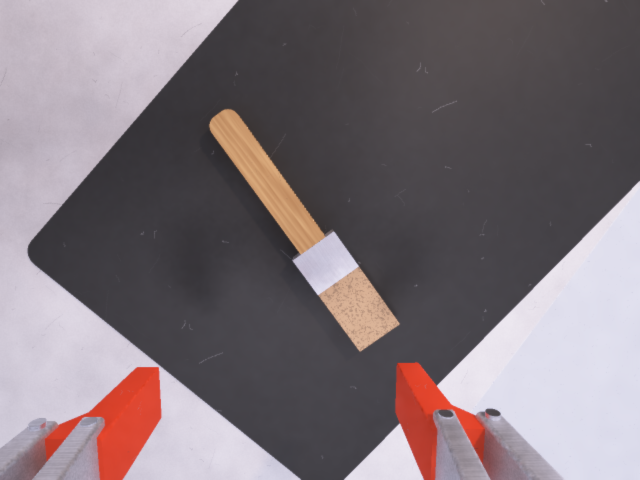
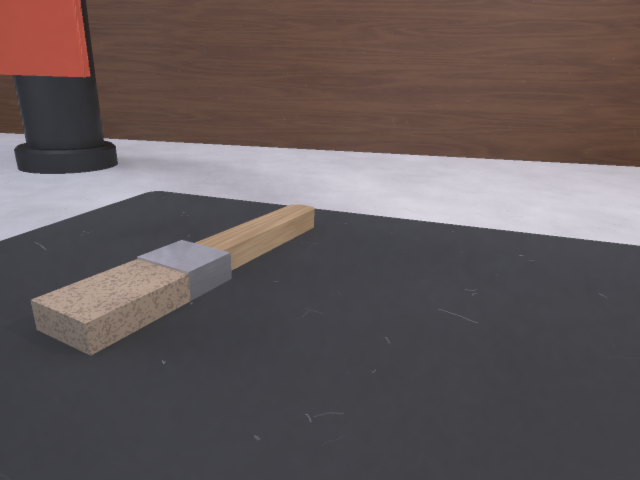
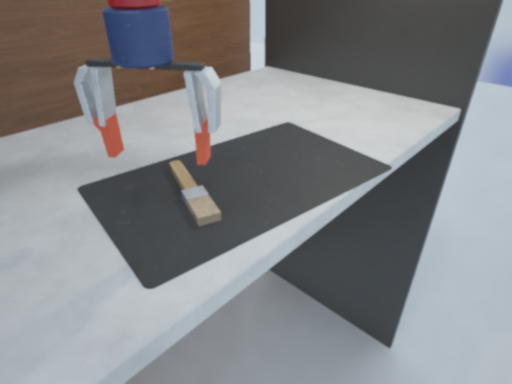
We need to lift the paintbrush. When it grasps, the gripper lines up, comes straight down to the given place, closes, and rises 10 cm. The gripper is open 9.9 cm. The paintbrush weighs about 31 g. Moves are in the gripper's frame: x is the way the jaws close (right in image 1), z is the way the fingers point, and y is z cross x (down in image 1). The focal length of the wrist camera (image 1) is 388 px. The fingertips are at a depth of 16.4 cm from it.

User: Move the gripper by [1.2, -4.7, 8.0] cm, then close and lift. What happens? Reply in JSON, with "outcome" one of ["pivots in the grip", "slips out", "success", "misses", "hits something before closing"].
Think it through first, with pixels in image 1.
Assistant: Open fingertips: [224, 250] and [386, 249]
Their height above the table: 0.6 cm
Way in: clear.
The fingers overlap it by 0.7 cm from their tips.
Width at the pads: 3.9 cm
Once gripped, the pads press on it about 10° from head-on.
Weight: about 31 g
Center of mass: [310, 241], 0.8 cm horizontally from the middle of where it's gripped
The pads can hold that.
Answer: {"outcome": "success"}

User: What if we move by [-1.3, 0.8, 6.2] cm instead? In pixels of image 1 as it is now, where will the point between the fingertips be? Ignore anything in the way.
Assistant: [264, 348]

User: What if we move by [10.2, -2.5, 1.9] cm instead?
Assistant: [497, 316]

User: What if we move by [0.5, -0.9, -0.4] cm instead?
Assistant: [291, 375]

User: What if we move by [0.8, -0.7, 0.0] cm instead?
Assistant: [298, 374]

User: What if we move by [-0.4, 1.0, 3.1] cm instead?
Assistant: [275, 377]

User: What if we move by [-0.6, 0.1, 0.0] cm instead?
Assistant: [264, 393]

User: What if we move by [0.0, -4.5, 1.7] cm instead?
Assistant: [281, 277]
